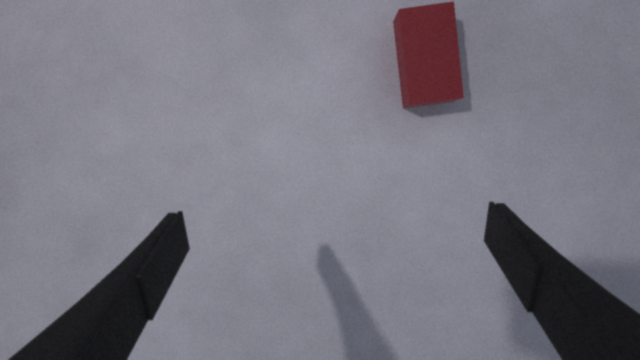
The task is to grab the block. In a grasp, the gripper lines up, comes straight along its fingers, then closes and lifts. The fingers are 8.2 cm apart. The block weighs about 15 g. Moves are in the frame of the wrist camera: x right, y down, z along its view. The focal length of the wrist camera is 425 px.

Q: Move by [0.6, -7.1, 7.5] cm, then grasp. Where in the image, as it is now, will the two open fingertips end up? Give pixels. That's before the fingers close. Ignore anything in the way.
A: [252, 54] and [435, 47]

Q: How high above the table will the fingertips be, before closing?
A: 0.9 cm

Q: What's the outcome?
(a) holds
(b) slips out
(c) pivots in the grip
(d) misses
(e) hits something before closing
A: e

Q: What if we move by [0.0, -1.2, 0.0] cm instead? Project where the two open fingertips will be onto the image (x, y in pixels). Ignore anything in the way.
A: [186, 186] and [485, 177]

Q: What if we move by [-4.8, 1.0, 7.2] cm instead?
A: [129, 233] and [313, 228]
